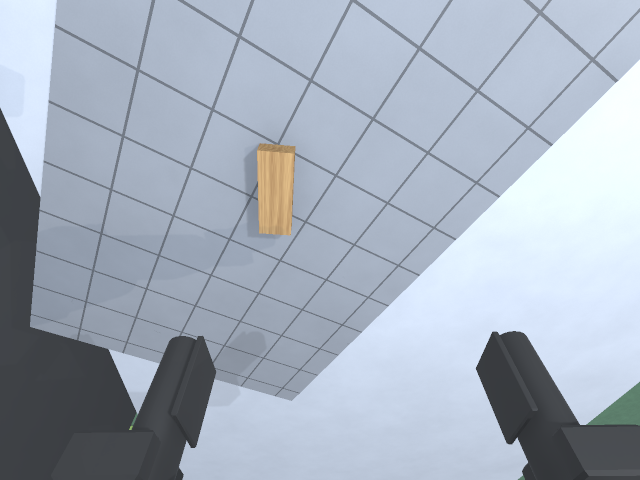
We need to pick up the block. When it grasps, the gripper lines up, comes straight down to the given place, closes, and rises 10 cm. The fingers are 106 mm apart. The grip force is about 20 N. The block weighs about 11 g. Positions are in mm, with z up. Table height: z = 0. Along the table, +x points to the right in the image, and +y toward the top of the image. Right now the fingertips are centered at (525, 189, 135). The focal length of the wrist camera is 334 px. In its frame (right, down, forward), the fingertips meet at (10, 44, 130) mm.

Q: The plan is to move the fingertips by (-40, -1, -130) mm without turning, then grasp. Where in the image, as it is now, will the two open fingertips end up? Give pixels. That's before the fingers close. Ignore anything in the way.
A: (202, 193) and (352, 191)

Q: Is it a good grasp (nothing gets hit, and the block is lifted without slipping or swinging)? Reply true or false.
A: true

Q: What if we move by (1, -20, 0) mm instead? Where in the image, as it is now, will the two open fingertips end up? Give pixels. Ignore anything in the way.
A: (221, 381) and (471, 378)

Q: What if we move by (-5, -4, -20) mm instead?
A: (212, 320) and (451, 316)
